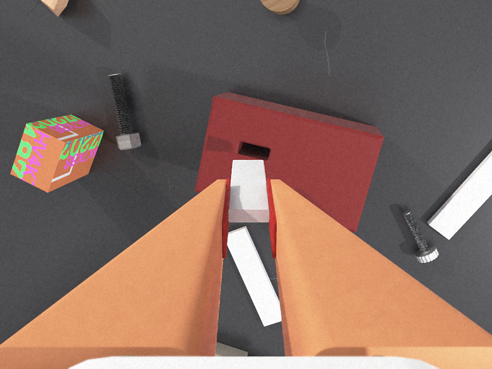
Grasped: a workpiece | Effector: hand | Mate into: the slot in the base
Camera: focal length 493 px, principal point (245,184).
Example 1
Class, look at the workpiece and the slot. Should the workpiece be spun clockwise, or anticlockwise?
clockwise
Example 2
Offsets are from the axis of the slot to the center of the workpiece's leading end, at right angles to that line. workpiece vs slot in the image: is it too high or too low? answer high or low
low
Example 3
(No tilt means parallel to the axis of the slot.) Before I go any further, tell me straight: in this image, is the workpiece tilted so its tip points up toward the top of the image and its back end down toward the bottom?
Yes
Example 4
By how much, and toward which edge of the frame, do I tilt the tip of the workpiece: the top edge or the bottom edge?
5° toward the bottom edge
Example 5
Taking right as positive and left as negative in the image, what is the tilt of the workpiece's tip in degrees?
-9°
